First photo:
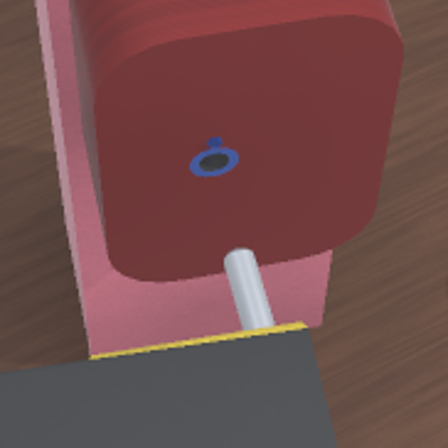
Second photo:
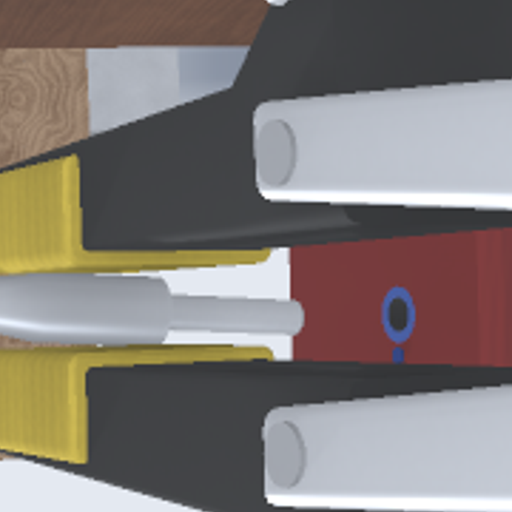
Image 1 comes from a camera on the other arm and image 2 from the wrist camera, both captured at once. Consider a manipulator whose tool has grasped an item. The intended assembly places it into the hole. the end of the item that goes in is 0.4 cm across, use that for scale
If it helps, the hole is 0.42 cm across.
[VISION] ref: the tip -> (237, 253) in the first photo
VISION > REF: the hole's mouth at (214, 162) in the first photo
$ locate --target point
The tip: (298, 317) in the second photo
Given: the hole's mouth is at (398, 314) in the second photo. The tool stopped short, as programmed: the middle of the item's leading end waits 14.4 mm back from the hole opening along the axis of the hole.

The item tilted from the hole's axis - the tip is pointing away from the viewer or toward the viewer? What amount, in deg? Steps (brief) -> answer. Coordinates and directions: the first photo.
If it were straight, the item would be seen about 61° from end-on
It's seen about 65° from end-on
Its back end leans 65 - 61 = 4° away from the viewer, so its tip points toward the viewer
Answer: toward, 4 degrees

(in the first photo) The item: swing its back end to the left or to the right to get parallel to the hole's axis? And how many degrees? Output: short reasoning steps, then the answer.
Tip at (237, 253)
10 mm back along its center line: (257, 322)
If it were straight, that would be at (254, 320)
The difference has a component of 2.5 px to the right
At about 8.0 px/mm, that's 2.5 / 8.0 = 0.3 mm
Its back end leans asin(0.3 / 10) = 2° that way, so its tip points to the left
Answer: left, 2 degrees
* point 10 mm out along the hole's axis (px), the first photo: (230, 224)
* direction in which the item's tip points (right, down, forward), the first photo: [-0.26, -0.84, 0.47]
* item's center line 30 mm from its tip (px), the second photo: (55, 307)
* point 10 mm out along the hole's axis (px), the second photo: (330, 316)
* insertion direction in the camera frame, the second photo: [0.96, -0.03, 0.29]
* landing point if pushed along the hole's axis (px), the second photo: (398, 314)
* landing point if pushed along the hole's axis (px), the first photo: (213, 162)

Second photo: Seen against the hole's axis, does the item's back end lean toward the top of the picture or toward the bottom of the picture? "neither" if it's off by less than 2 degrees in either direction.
up

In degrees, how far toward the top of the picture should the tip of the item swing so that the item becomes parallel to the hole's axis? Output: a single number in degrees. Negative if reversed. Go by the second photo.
4
